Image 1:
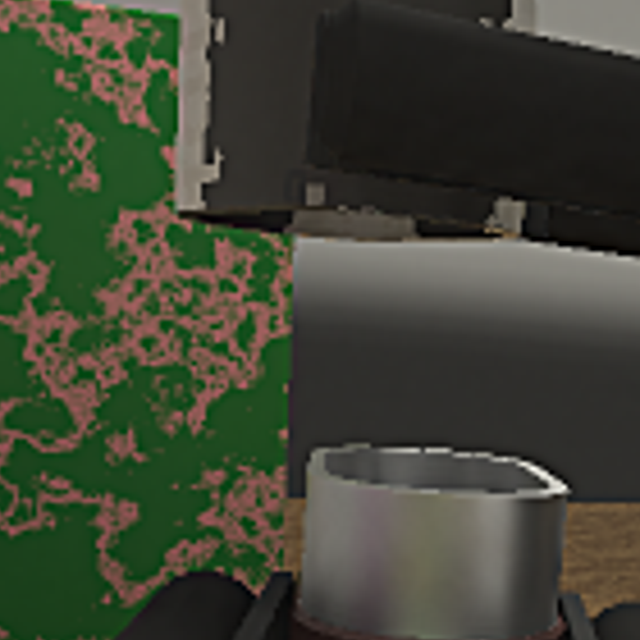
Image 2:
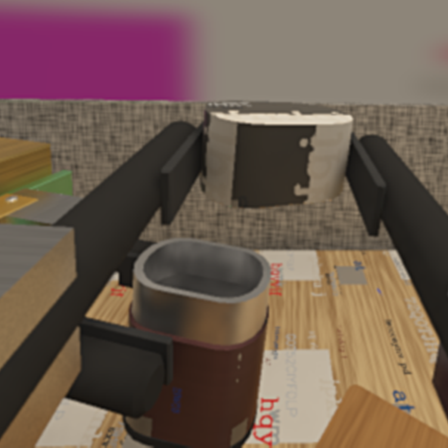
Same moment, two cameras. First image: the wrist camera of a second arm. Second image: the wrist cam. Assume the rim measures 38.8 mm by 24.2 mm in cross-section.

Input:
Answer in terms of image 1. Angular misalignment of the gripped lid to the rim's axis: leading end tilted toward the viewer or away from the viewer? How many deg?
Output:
away, 1 degree

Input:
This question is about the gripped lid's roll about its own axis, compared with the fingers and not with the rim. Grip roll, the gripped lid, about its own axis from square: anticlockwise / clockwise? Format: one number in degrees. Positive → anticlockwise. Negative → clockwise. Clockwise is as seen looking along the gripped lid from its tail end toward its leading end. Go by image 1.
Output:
22

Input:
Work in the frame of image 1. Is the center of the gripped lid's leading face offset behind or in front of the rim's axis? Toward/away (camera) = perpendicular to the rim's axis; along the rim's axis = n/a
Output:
behind

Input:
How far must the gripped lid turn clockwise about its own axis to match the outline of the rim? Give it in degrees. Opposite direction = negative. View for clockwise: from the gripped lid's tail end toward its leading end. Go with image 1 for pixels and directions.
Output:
31

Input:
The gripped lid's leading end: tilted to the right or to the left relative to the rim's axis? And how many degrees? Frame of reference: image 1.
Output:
0 degrees

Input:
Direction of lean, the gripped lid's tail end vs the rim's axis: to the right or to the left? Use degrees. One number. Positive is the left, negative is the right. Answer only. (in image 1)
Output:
0
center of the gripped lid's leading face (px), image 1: (342, 227)
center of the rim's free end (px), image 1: (432, 467)
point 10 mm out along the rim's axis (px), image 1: (438, 367)
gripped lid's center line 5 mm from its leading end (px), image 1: (344, 180)
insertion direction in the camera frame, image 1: [-0.08, 0.99, 0.15]
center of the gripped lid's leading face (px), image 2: (273, 183)
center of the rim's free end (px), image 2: (204, 266)
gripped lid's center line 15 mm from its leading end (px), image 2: (278, 136)
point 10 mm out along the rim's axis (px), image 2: (207, 235)
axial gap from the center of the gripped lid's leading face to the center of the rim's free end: 24.1 mm
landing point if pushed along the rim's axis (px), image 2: (264, 255)
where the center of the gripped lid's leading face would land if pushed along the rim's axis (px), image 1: (330, 446)

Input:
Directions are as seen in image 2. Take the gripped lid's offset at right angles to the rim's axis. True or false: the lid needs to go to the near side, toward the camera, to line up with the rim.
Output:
True

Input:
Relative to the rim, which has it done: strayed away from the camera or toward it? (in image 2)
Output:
away
